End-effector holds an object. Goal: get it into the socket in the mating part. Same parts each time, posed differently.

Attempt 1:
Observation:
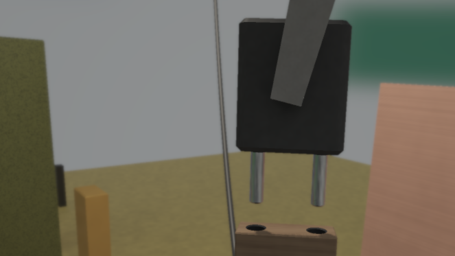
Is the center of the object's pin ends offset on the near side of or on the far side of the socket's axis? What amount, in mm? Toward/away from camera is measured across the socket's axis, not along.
0.1 mm to the near side

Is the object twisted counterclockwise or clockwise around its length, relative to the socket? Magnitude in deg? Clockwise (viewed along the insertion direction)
0°

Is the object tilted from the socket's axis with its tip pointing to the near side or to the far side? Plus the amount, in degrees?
1° to the near side
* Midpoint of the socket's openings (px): x=286, y=229
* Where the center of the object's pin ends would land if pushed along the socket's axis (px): x=285, y=229
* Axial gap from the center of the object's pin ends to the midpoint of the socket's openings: 8.1 mm

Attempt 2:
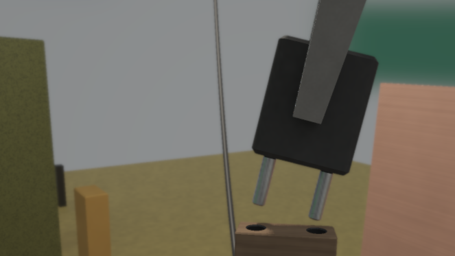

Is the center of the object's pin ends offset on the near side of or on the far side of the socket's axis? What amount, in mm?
6.6 mm to the far side

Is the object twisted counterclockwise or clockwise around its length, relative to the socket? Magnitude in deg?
0°

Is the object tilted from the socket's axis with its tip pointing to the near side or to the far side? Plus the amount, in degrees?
5° to the near side
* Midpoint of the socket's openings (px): x=286, y=229
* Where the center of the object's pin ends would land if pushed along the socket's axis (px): x=285, y=222
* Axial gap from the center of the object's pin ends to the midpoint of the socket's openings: 3.7 mm

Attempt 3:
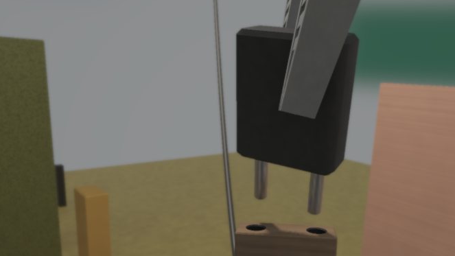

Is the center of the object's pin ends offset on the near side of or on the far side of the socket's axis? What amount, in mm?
5.7 mm to the far side

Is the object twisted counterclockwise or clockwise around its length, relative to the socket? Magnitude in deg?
23° clockwise

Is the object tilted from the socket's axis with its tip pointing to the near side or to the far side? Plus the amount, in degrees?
16° to the far side
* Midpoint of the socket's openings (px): x=286, y=229
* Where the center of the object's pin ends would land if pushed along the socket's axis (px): x=285, y=223
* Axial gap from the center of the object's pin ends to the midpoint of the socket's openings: 6.4 mm

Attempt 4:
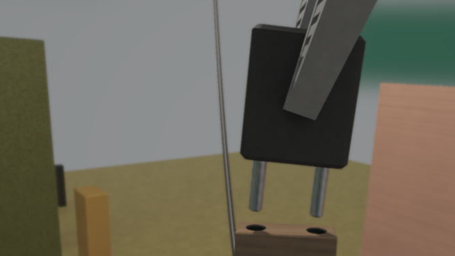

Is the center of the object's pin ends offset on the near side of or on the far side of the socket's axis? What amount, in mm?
0.5 mm to the near side

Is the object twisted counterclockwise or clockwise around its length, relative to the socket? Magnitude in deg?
5° counterclockwise

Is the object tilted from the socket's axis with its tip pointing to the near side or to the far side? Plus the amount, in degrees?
1° to the far side
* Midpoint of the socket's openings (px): x=286, y=229
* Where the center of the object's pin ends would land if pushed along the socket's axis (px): x=284, y=229
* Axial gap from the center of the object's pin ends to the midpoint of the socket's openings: 5.4 mm

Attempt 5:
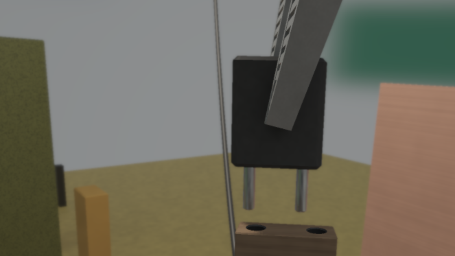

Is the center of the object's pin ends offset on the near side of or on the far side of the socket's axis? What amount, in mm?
20.4 mm to the far side

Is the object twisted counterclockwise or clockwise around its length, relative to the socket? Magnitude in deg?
1° counterclockwise

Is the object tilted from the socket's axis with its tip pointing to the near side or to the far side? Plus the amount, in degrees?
0°
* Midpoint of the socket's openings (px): x=286, y=229
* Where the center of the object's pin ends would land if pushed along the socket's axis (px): x=274, y=211
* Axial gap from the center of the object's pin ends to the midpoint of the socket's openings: 0.4 mm

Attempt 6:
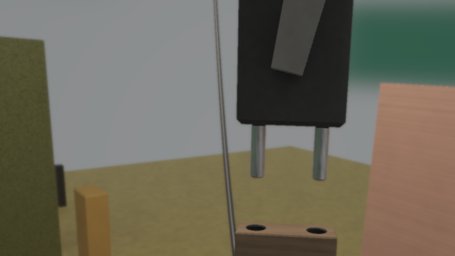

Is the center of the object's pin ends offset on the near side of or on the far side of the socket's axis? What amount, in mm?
0.0 mm

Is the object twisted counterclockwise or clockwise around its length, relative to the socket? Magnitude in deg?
0°

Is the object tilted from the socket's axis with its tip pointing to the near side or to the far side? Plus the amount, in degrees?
0°
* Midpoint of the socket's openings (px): x=286, y=229
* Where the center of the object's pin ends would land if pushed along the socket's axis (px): x=286, y=229
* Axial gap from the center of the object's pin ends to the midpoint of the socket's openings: 16.1 mm

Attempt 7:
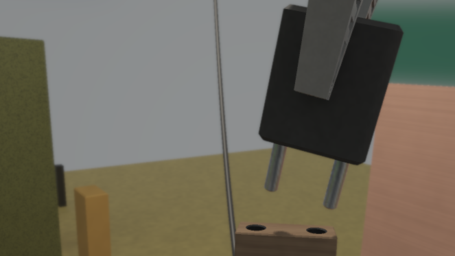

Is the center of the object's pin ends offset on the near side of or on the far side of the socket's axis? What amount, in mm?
0.5 mm to the far side

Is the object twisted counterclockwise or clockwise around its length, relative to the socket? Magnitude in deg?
11° clockwise

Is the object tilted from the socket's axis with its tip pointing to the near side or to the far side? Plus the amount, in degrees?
9° to the far side
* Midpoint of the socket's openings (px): x=286, y=229
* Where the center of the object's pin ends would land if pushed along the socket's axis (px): x=297, y=229
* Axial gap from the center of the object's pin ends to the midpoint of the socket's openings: 10.0 mm
